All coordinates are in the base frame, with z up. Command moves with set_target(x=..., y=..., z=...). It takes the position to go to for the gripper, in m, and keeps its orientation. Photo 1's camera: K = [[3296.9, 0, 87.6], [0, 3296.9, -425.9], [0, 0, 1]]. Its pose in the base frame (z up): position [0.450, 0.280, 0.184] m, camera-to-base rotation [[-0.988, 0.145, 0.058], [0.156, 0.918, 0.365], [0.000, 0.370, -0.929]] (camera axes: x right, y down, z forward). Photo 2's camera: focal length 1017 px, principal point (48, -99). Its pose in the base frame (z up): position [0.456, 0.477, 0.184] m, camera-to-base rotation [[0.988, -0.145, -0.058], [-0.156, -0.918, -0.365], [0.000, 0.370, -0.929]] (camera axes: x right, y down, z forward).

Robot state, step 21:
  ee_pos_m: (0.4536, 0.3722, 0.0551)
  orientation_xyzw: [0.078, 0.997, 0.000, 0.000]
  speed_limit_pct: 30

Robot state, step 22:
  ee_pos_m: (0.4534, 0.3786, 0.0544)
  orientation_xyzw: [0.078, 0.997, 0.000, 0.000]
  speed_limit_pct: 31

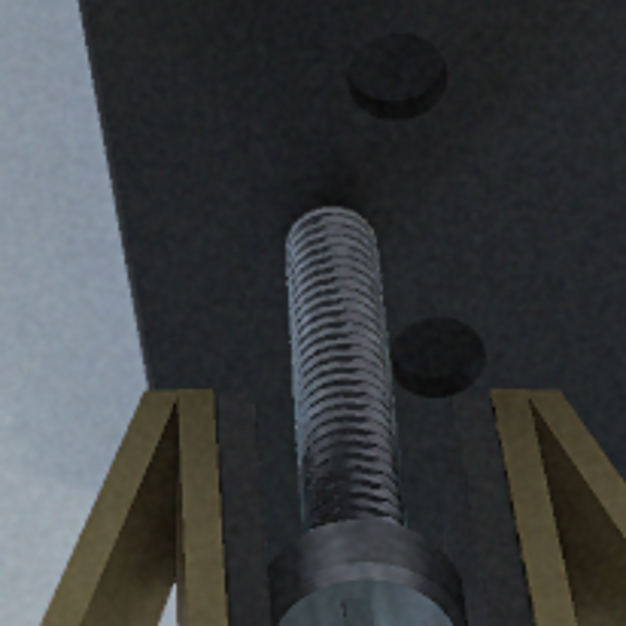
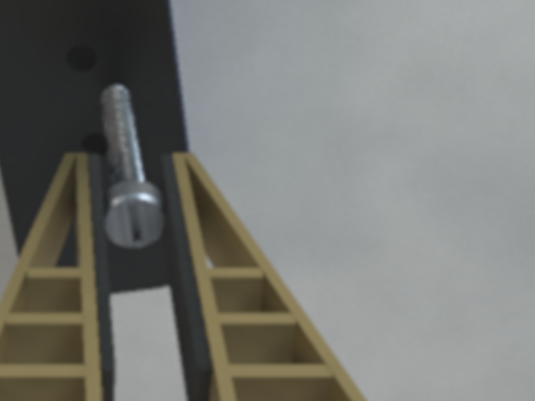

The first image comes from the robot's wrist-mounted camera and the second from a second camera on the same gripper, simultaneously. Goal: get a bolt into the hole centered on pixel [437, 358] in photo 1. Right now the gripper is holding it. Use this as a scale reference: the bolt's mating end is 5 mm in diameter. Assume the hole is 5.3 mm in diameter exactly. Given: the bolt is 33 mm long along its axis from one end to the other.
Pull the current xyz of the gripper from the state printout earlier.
(0.4534, 0.3786, 0.0544)

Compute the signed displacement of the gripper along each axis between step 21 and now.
(-0.0002, 0.0064, -0.0007)

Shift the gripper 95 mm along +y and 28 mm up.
set_target(x=0.4534, y=0.4736, z=0.0824)
